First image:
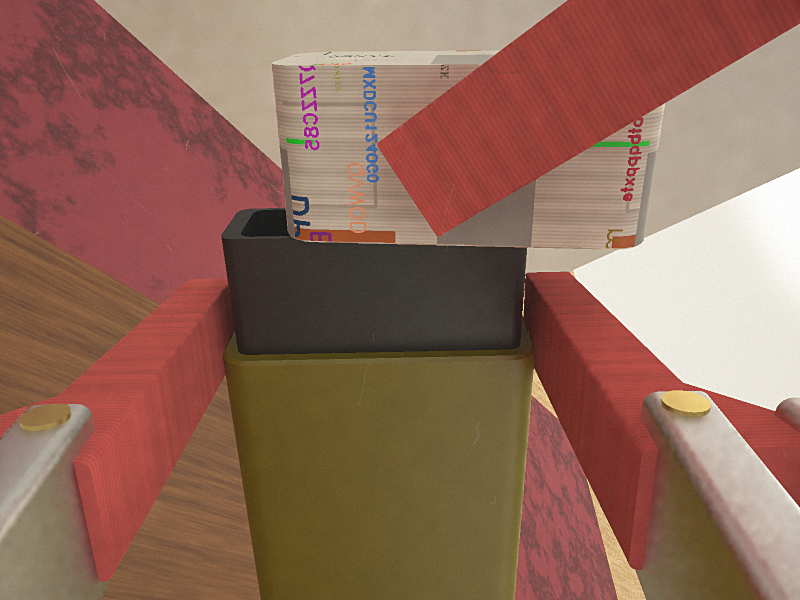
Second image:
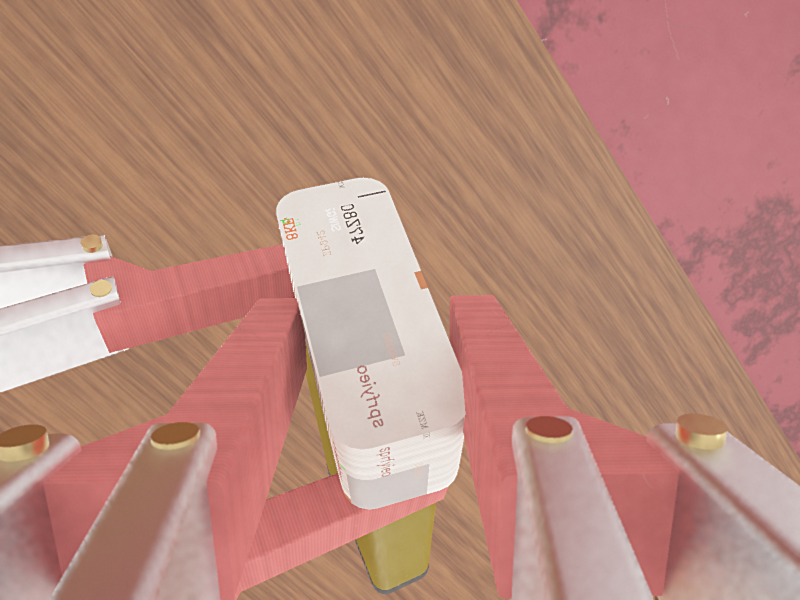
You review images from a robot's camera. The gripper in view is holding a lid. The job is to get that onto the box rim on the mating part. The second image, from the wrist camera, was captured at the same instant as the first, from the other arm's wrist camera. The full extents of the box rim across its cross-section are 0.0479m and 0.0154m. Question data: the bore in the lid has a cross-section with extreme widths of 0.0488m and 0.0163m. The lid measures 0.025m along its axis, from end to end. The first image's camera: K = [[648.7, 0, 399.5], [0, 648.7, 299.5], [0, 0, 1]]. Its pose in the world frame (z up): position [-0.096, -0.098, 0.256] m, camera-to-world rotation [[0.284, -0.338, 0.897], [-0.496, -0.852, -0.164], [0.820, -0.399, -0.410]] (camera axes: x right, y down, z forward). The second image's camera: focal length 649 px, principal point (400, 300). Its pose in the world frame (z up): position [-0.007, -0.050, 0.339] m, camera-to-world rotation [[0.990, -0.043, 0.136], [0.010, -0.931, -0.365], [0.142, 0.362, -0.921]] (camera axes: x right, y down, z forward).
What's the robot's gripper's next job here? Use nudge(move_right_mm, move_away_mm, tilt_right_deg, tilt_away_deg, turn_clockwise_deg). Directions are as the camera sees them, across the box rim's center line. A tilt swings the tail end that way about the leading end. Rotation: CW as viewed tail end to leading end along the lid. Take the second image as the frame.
nudge(-1.5, 14.0, 0, 0, -7)

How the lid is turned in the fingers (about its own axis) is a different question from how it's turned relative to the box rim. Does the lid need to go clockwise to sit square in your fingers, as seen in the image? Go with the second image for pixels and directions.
Yes

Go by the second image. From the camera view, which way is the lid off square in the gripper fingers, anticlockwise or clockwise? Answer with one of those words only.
anticlockwise
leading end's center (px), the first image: (461, 223)
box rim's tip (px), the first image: (375, 220)
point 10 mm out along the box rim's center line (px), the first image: (373, 159)
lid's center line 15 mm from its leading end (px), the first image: (464, 127)
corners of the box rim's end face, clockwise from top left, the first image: (239, 208), (514, 203), (531, 233), (217, 239)
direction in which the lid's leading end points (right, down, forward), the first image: [0.02, 0.90, 0.43]
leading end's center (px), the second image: (369, 370)
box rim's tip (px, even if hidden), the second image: (356, 313)
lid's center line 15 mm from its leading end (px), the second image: (365, 326)
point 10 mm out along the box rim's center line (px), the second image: (353, 283)
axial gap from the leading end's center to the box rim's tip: 0.2 mm
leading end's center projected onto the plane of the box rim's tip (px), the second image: (369, 370)
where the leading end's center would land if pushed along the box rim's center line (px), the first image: (461, 223)

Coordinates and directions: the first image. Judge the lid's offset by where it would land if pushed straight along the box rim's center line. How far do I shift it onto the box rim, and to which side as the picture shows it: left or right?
13.9 mm to the left
